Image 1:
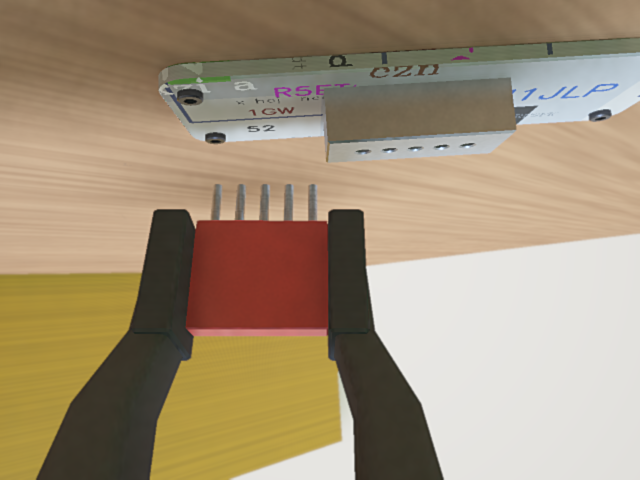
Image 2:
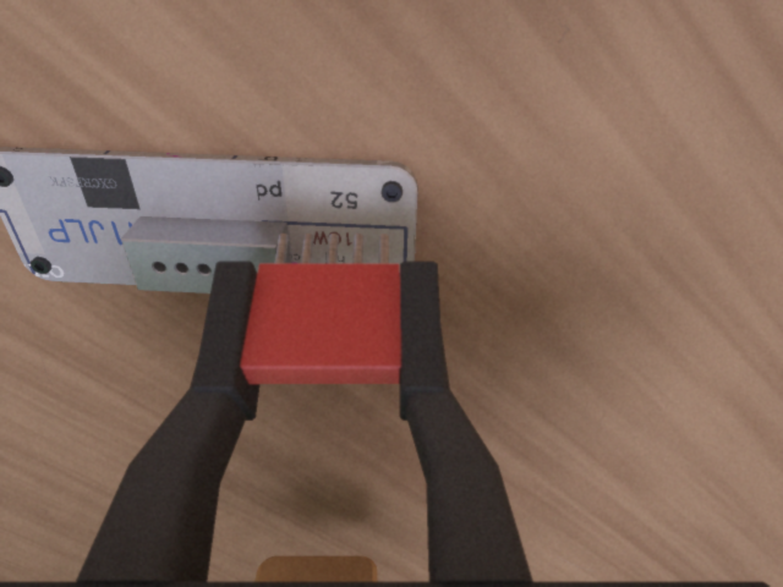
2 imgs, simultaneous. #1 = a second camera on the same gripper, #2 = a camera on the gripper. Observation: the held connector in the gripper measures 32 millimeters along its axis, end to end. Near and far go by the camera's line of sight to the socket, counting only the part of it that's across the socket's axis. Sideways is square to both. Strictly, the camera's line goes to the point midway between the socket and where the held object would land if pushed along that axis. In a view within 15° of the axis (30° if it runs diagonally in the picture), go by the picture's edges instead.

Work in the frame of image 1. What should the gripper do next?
Tilt the held connector's tail end 3 deg to the right and 17 deg away from the viewer, pivoting on its leading end. Shift the held connector 30.9 mm to the right and 9.9 mm toward the viewer. Then guide it straight in.
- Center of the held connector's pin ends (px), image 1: (265, 186)
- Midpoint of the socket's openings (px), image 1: (415, 148)
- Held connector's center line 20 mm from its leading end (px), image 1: (261, 274)
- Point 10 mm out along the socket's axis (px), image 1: (419, 199)
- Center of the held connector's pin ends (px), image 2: (334, 236)
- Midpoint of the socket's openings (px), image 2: (203, 269)
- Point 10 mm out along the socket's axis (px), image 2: (187, 296)
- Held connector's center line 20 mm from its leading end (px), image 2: (327, 318)
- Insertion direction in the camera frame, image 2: [0.06, -0.60, 0.80]
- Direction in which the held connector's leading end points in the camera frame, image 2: [0.00, -0.80, 0.59]
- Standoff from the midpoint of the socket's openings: 2.9 mm
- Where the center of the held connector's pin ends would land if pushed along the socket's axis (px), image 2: (336, 229)
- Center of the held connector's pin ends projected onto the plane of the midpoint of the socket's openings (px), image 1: (264, 172)
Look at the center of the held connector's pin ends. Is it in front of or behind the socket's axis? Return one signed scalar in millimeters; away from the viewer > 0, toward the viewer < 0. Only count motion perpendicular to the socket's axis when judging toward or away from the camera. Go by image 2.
-24.1
